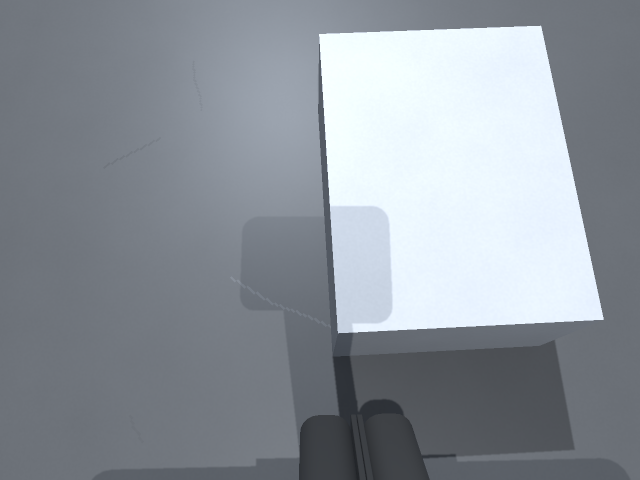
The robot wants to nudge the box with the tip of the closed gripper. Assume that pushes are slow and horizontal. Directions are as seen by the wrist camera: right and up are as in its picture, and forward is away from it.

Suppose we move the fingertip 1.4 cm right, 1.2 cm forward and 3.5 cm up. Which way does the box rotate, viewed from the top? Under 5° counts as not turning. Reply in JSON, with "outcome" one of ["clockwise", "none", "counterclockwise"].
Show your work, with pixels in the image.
The push goes from (356, 431) to (405, 288).
In the image, it goes mostly up.
The center of mass is at (433, 196). Projected to the push's height, it's at (430, 203).
The push's line passes through the center of mass.
Pushing up, through the center of mass, slides it with almost no turn.
Answer: {"outcome": "none"}
